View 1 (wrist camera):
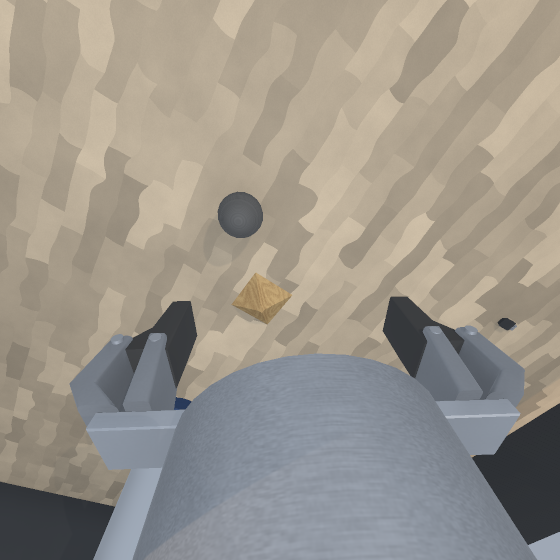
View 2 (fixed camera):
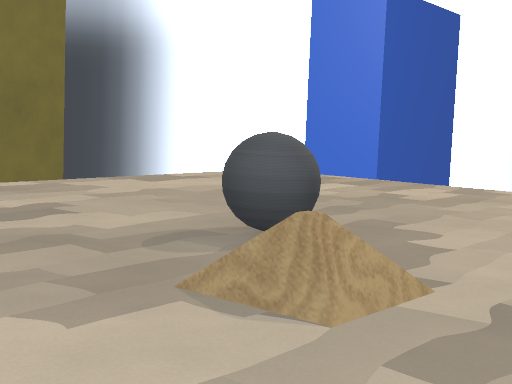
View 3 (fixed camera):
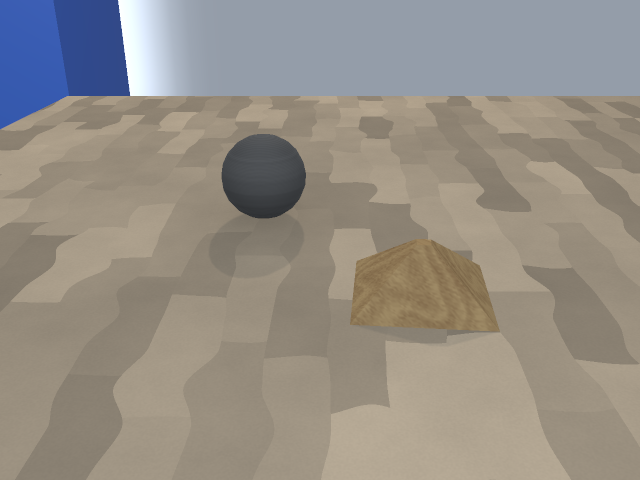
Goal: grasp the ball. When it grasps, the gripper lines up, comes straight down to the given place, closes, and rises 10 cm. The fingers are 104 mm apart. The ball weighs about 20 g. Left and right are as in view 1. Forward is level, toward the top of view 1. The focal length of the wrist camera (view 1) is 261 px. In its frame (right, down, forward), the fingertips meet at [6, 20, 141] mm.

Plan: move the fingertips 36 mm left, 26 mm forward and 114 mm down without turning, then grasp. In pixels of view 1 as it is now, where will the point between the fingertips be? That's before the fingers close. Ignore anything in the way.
[240, 216]

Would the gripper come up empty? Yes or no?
No

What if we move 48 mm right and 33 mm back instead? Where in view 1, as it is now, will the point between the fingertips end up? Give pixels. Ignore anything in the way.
[369, 360]

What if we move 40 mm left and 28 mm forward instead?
[211, 272]
